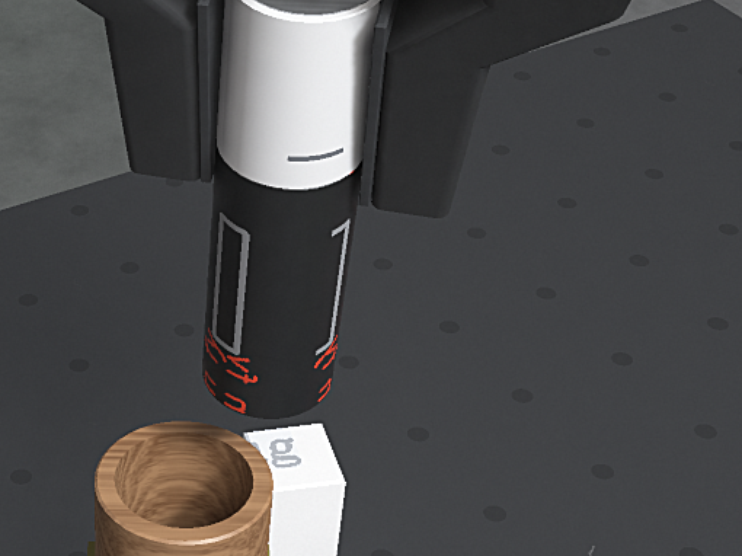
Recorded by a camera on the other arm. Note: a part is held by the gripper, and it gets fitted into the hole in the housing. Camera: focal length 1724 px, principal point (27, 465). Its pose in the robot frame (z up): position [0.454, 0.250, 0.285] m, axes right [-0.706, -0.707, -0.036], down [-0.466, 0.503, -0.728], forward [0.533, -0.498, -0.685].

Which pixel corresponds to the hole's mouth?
(183, 478)
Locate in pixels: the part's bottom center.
(266, 373)
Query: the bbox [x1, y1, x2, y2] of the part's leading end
[202, 327, 331, 421]
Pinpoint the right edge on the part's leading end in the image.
(332, 377)
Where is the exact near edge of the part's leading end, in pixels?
(265, 420)
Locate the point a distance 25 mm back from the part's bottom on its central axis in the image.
(280, 239)
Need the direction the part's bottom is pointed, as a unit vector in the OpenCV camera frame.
[0.03, 0.65, 0.76]
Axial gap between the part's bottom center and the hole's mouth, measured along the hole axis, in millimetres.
16 mm
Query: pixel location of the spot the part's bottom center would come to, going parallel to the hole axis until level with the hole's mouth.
(260, 455)
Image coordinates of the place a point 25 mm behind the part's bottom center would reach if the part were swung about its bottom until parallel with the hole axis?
(278, 227)
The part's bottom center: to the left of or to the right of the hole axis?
right
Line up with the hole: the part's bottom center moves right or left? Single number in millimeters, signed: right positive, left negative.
-11
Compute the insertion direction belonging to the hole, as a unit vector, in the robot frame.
[0.00, 0.00, -1.00]
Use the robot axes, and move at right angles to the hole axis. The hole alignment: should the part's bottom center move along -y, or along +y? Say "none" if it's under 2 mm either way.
+y
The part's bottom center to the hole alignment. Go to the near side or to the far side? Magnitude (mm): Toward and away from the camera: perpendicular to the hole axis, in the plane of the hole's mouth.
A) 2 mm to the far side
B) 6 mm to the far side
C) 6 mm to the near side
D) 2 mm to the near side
C
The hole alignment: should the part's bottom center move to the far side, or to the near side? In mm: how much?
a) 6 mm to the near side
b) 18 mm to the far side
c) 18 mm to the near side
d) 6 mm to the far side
a
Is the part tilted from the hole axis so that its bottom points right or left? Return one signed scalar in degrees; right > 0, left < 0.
-1
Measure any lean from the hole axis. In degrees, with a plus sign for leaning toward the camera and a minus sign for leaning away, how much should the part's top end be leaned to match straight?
-6°
